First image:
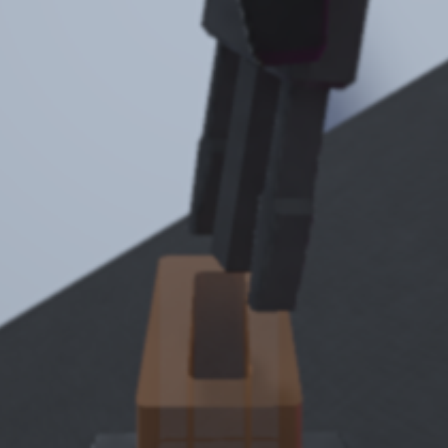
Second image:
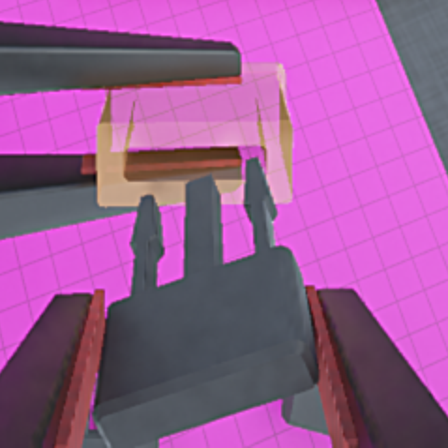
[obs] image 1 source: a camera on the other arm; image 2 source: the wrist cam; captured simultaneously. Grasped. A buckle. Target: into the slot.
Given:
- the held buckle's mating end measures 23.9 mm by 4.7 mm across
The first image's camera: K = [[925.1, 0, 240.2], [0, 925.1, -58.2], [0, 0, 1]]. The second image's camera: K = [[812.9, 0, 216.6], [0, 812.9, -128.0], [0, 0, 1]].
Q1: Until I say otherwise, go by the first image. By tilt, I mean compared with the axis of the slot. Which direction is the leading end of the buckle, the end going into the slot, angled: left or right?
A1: left
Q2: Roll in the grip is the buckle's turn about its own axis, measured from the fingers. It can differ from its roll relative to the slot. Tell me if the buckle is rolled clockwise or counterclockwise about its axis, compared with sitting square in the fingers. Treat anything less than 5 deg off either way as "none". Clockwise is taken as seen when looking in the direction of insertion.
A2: counterclockwise
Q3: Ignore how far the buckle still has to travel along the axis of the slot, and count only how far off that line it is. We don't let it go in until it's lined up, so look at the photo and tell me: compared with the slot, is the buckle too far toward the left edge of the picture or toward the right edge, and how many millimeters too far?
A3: Toward the right edge, 1.8 mm
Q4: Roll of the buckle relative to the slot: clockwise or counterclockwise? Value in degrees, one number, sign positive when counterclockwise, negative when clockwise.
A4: +21
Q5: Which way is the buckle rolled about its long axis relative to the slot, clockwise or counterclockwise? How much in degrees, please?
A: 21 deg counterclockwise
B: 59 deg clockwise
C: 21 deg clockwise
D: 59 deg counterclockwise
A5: A
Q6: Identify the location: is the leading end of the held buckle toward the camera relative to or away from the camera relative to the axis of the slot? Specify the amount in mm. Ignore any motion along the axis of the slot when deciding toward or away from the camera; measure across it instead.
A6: away, 1.4 mm
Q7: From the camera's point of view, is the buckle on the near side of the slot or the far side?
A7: The far side.
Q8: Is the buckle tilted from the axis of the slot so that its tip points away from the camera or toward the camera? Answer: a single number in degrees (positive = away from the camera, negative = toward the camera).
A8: 0
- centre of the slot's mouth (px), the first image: (219,318)
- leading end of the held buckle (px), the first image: (236,265)
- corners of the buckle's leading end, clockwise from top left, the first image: (185,227), (222,228), (296,311), (254,312)
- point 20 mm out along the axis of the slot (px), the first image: (220,137)
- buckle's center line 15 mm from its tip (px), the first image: (257,133)
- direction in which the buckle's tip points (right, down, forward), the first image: [-0.15, 0.99, 0.05]
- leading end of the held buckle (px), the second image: (203,187)
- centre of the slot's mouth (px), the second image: (195,163)
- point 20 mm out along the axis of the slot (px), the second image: (194,223)
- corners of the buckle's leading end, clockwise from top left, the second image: (139,197), (257,155), (267,178), (149,219)
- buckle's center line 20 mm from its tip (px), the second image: (204,273)
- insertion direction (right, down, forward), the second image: [-0.02, -0.10, 1.00]
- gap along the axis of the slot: 5.3 mm
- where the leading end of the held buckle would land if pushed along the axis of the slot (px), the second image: (202,173)
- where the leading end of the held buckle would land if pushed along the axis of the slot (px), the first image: (236,312)
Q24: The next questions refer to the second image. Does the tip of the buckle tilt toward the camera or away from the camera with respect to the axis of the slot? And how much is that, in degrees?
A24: toward, 9 deg
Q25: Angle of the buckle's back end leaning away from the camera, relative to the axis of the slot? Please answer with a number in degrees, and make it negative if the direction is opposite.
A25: +9
